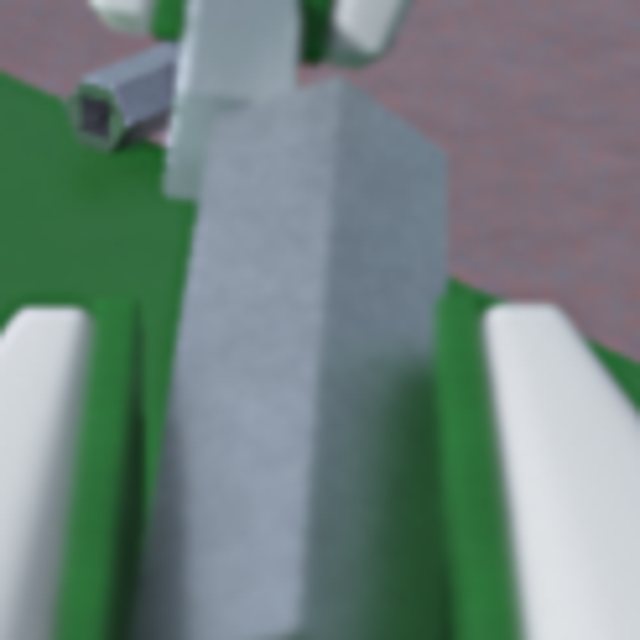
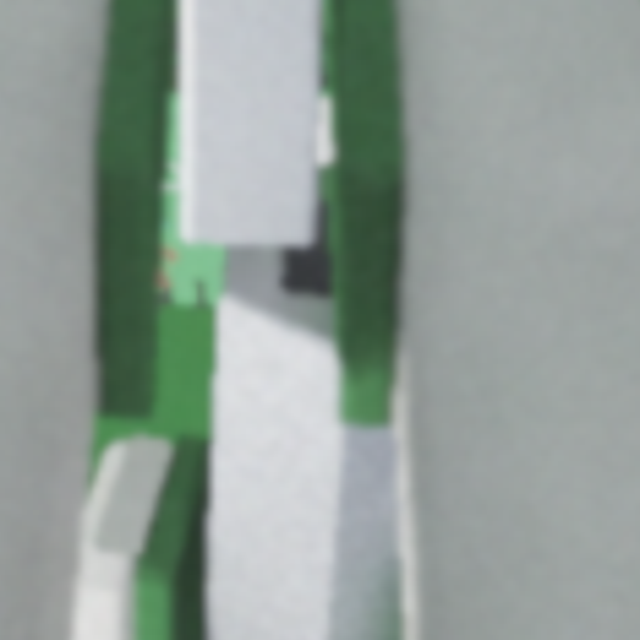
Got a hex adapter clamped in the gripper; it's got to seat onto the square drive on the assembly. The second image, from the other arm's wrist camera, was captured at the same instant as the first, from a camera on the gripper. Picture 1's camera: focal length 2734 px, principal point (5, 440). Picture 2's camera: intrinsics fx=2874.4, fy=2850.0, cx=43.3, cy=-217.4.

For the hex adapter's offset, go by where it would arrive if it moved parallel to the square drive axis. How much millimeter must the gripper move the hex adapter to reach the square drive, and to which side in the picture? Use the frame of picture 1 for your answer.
5.0 mm to the left

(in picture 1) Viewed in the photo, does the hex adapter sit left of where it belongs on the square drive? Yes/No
No

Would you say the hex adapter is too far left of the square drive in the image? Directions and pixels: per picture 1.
No

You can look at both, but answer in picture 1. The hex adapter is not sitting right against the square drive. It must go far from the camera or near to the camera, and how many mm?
Near to the camera, by 0.6 mm.

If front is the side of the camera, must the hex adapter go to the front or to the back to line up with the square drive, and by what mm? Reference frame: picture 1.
To the front, 0.6 mm.

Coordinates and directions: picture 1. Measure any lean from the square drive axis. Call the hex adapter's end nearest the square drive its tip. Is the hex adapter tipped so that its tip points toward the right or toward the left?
Its tip points toward the right.

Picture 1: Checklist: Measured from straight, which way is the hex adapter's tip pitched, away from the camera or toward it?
The tip is pitched 3° toward the camera.

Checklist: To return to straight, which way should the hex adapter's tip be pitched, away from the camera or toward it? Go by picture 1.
The tip should be pitched 3° away from the camera.
